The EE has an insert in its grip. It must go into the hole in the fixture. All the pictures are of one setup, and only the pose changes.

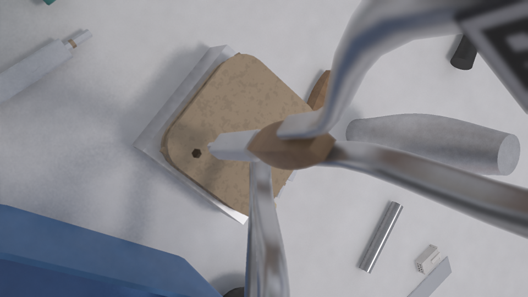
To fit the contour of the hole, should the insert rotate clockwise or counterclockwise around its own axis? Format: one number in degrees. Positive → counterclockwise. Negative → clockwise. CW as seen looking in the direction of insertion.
-1
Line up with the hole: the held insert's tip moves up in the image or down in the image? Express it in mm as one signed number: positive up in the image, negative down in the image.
-3.6
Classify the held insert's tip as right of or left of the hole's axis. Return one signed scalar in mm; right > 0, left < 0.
+5.7
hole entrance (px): [196, 153]
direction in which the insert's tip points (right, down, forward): [-0.43, 0.00, 0.90]

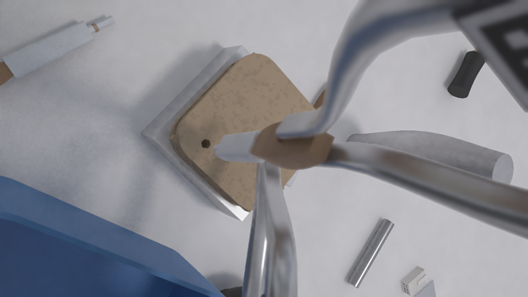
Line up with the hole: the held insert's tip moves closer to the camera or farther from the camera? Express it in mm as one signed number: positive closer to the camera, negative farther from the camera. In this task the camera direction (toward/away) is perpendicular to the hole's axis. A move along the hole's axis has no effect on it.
+2.8
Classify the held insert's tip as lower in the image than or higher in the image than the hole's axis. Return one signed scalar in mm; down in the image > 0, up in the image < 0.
+2.7
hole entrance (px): [205, 143]
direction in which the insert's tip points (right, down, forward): [-0.40, 0.01, 0.92]

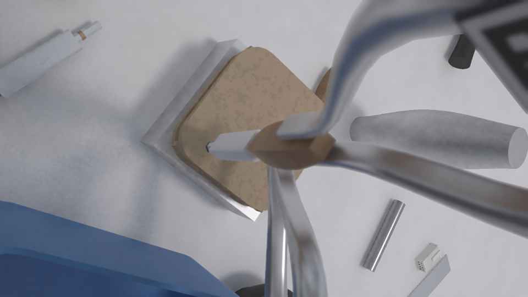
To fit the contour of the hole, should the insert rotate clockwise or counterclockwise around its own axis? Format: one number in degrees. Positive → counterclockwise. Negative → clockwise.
0
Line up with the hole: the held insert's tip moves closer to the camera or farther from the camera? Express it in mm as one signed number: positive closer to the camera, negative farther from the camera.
+0.2
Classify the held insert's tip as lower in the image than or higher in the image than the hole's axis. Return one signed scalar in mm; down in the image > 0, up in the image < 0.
-0.3
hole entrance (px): [210, 147]
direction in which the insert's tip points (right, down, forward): [-0.43, 0.00, 0.90]

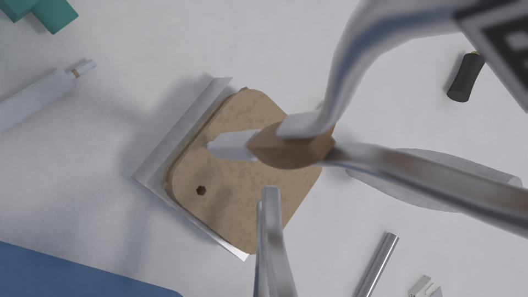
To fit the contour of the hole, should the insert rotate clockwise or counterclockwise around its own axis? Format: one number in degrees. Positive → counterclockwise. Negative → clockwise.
+5
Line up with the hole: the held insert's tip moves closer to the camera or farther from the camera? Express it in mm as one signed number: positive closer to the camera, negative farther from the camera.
+1.3
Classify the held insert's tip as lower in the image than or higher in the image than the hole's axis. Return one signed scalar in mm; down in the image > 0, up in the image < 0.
-23.1
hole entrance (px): [201, 190]
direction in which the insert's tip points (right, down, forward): [-0.43, 0.00, 0.90]

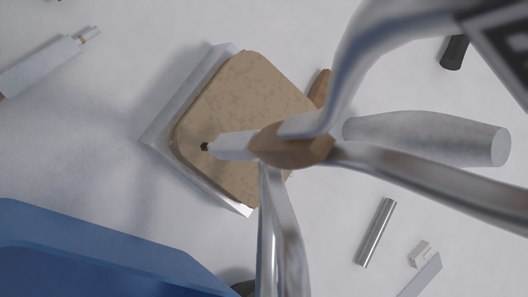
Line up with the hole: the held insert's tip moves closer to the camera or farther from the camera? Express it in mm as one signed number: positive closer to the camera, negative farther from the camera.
0.0
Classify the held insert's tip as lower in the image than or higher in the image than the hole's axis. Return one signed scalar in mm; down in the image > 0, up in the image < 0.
0.0
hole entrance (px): [204, 146]
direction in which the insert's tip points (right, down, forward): [-0.43, 0.00, 0.90]

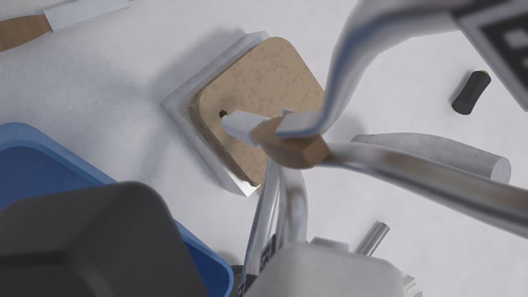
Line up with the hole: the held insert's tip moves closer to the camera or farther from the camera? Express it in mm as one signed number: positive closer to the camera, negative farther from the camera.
-5.9
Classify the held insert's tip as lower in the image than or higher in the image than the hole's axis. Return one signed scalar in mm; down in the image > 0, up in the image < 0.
+2.9
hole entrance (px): [223, 114]
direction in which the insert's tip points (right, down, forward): [-0.34, -0.16, 0.93]

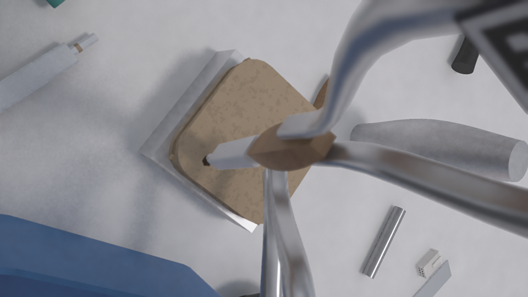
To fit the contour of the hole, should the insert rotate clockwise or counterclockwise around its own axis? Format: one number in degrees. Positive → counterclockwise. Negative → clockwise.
0
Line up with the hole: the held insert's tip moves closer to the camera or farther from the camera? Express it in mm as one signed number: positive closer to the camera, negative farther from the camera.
+1.2
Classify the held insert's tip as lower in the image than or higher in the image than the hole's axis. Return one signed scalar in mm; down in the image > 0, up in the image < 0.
-1.6
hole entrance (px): [207, 161]
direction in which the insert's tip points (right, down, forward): [-0.43, 0.07, 0.90]

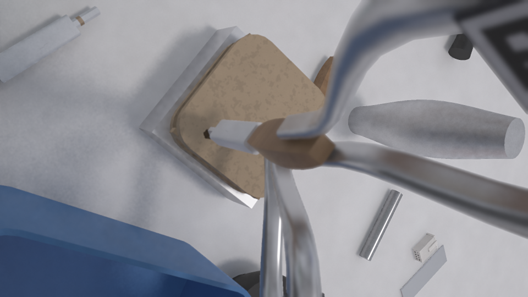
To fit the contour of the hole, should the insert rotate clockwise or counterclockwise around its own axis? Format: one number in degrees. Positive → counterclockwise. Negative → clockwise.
0
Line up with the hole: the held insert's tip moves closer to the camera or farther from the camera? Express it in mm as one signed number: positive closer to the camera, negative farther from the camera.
+1.4
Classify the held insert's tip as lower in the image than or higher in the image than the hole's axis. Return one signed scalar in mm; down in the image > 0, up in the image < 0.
-1.6
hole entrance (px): [208, 134]
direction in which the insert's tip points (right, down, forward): [-0.42, -0.09, 0.90]
